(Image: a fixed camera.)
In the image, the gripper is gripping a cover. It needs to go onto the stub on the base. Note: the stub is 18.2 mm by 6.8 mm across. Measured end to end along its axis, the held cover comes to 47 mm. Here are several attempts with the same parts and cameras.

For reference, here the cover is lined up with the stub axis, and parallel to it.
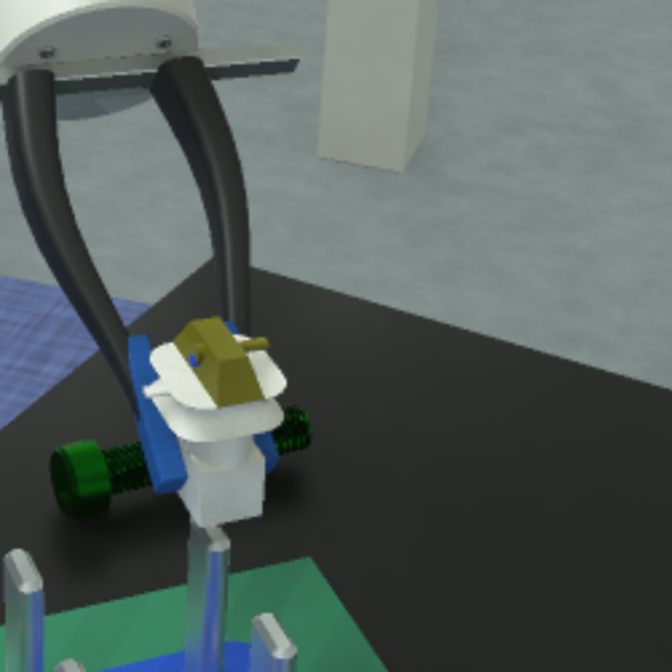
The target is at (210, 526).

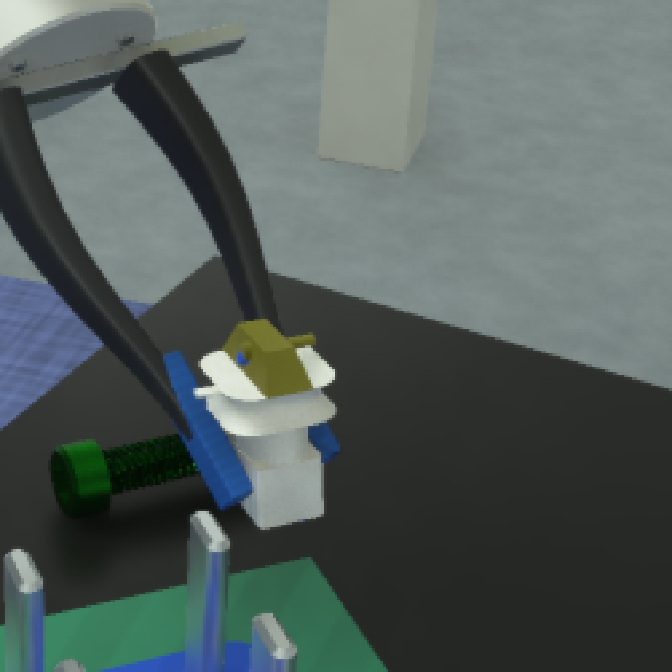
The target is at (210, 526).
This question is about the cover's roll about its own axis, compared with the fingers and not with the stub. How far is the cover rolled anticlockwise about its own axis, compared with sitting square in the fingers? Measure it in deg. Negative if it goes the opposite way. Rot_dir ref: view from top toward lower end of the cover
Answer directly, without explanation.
-19
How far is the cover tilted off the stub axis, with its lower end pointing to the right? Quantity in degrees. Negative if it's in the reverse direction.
+6
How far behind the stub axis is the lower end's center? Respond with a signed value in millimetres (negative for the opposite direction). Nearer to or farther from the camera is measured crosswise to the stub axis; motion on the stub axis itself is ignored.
-4.3
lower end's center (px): (273, 498)
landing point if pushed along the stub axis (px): (270, 538)
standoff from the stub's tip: 13.0 mm

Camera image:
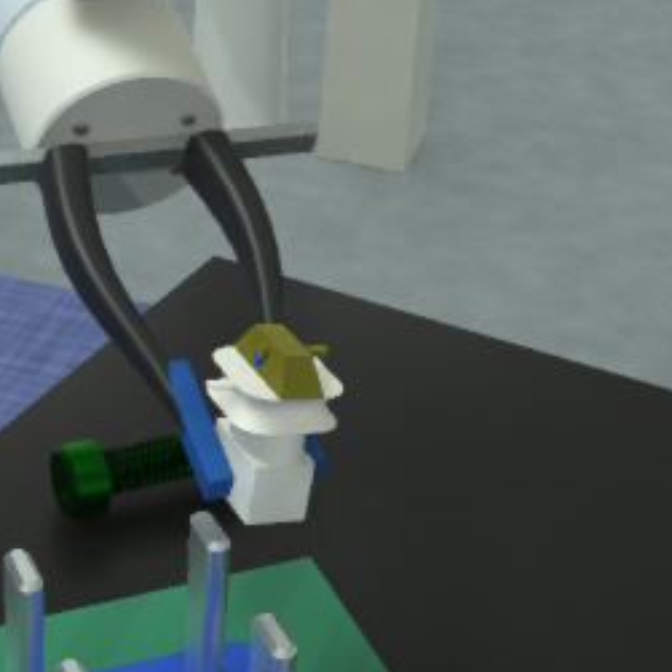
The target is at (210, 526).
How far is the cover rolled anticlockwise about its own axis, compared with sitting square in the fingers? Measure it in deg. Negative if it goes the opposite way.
0
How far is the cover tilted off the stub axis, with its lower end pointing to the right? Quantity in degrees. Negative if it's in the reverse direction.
-6
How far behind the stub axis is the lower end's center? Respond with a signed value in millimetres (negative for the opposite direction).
+9.8
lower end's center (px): (255, 496)
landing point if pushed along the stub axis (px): (254, 506)
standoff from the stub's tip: 3.3 mm

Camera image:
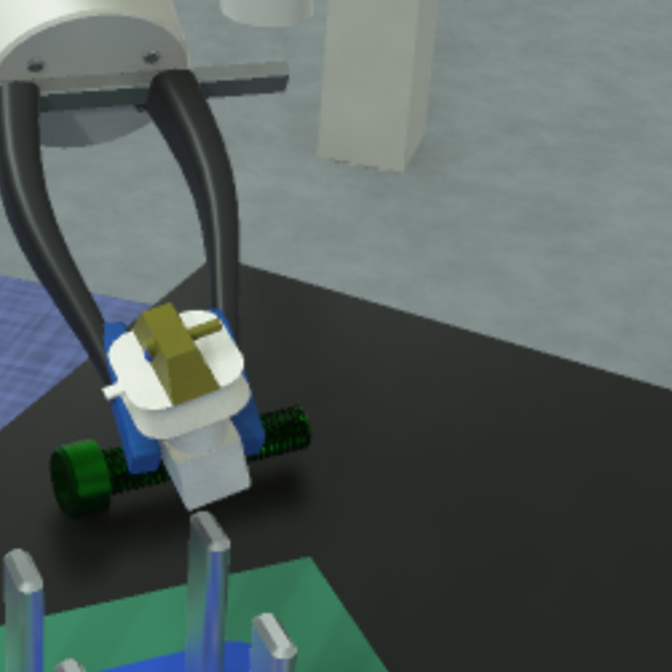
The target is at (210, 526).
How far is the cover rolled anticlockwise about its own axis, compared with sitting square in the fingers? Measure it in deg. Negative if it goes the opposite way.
+2
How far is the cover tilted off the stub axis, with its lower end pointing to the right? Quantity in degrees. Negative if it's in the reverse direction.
+12
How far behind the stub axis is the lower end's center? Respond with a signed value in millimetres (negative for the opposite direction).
+1.9
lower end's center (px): (202, 464)
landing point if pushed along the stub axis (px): (199, 522)
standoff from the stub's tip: 18.6 mm
